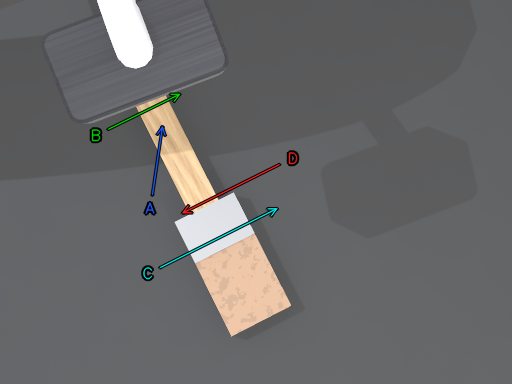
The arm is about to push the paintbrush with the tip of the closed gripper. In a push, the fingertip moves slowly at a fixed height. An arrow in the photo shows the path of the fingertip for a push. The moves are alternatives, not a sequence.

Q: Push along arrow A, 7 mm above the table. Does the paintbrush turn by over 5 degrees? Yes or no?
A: Yes

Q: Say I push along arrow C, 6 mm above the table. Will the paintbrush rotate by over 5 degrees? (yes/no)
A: yes

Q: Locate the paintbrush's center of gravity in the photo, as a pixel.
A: [198, 196]
